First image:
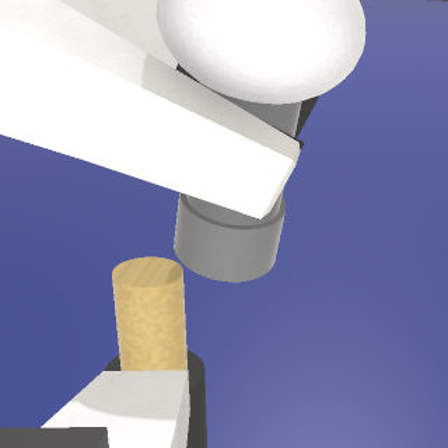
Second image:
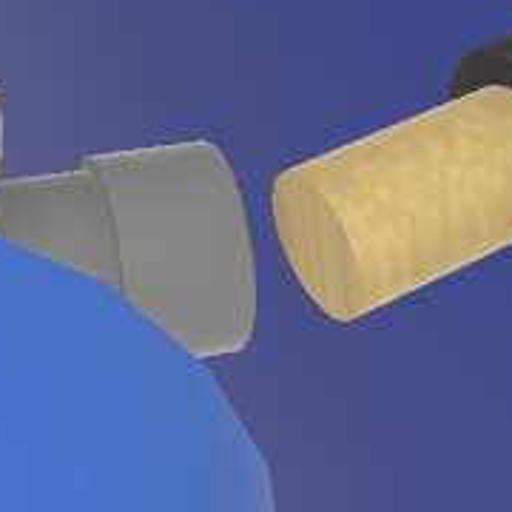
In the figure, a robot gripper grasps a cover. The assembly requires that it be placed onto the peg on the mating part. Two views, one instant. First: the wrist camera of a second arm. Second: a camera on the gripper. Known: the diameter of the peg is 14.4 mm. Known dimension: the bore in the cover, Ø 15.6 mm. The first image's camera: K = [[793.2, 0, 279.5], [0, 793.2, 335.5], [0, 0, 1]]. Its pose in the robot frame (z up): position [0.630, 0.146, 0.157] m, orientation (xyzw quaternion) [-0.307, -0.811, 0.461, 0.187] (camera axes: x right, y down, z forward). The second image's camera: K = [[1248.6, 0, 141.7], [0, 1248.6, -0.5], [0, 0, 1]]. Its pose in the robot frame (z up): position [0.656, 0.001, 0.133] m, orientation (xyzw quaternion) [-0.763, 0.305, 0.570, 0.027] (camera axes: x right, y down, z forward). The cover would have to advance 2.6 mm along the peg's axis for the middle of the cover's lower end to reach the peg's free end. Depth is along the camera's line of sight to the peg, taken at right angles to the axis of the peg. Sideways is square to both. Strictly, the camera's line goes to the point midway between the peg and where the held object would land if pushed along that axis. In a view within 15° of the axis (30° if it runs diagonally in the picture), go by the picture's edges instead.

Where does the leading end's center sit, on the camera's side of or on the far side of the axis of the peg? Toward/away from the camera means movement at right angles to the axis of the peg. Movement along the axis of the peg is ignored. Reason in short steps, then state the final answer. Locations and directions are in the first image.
The first image: leading end at [224, 251], peg at [147, 271]
The second image: leading end at [220, 243], peg at [314, 245]
Let g be the gap along the axis, d the offset away from the first image's camera, and s the offset to the right in the first image
s ≈ 16.0 mm
In the first image it looks 3.3 mm out along the axis: 0.9 g + 0.43 d - 0.02 s = 3.3
In the second image it looks -4.0 mm across the axis (down is positive): 0.91 d - 0.42 s = -4.0
Solving: g = 2.6 mm, d = 3.0 mm
Answer: Far side

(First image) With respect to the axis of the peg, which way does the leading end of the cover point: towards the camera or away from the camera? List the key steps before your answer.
If it were straight, the cover would be seen about 66° from end-on
It's seen about 55° from end-on
Its rear end leans 66 - 55 = 11° towards the camera, so its leading end points away from the camera
Answer: Away

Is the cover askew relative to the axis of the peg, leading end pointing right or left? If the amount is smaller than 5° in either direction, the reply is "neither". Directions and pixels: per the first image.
Left

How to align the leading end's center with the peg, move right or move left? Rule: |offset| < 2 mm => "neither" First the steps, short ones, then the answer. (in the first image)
Leading end at [224, 251], peg at [147, 271]
Gap along the axis ≈ 2.6 mm
Pushed straight on, it lands at [225, 262]
Its miss has a component of 77.6 px right
Scale that way ≈ 4.86 px/mm
Offset = 77.6 / 4.86 = 16.0 mm
Answer: Left
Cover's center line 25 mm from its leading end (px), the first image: [242, 143]
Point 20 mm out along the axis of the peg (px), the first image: [141, 177]
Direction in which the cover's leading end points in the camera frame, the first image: [-0.18, 0.75, 0.64]
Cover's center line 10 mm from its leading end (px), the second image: [126, 258]
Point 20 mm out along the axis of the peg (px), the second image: [118, 333]
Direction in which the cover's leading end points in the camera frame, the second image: [0.96, -0.10, 0.25]
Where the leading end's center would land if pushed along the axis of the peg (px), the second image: [242, 234]

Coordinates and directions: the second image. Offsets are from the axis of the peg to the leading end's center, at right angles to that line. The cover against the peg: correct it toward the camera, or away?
toward the camera

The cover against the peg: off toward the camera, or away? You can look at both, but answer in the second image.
away
